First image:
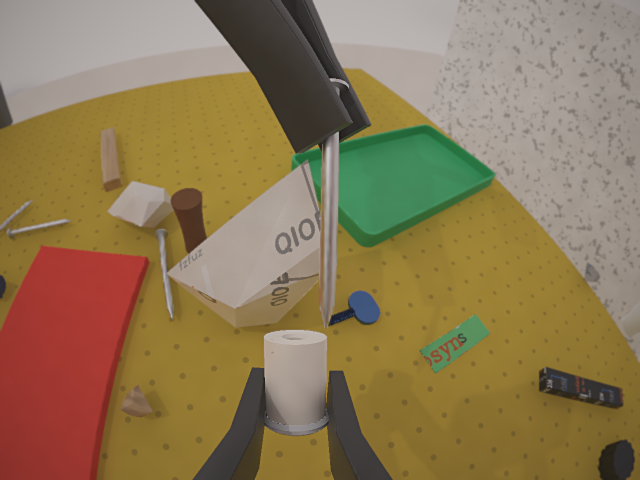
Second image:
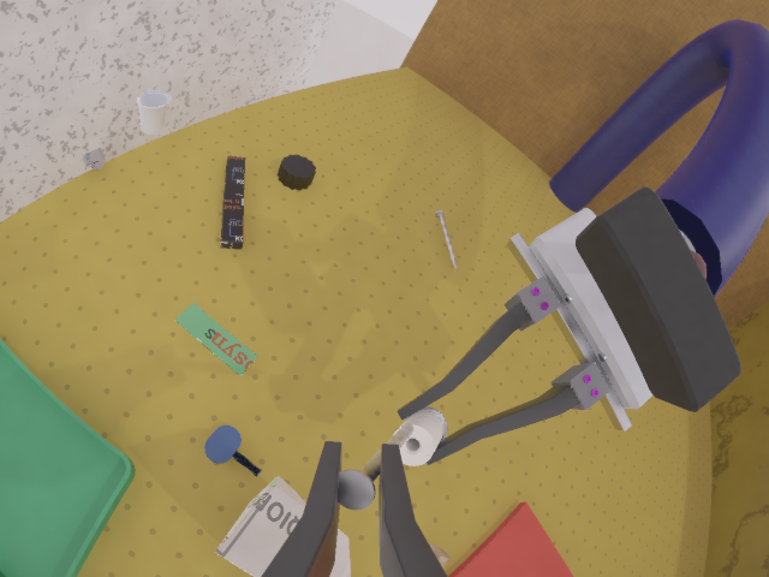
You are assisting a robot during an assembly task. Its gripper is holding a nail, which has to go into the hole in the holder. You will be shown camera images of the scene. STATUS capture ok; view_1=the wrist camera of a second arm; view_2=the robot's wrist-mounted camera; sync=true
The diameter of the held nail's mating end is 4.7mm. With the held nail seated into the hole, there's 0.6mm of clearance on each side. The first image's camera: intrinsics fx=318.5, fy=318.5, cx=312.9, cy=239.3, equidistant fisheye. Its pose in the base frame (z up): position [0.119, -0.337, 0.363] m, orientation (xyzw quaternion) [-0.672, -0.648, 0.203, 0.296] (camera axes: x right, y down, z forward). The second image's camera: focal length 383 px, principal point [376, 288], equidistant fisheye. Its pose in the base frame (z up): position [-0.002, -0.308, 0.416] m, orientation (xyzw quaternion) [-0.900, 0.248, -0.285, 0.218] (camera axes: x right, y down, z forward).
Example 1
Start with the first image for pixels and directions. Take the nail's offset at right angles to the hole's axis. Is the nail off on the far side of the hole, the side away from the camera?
No
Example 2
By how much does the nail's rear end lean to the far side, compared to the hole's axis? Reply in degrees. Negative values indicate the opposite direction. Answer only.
-3
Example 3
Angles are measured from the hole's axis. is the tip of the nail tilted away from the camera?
yes
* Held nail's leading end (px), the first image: [326, 328]
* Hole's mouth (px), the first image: [295, 336]
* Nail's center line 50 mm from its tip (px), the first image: [330, 148]
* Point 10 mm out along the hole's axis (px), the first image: [295, 303]
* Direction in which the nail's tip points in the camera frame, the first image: [-0.03, 1.00, -0.01]
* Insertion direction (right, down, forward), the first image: [-0.01, 1.00, -0.06]
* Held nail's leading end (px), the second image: [411, 425]
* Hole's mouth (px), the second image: [412, 445]
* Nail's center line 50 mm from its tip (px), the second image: [376, 464]
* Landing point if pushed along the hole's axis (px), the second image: [413, 422]
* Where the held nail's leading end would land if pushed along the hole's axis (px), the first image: [325, 341]
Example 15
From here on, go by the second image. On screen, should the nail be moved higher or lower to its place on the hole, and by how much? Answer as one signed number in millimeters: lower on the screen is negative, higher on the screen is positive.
-10.4 mm
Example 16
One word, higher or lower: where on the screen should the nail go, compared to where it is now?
lower
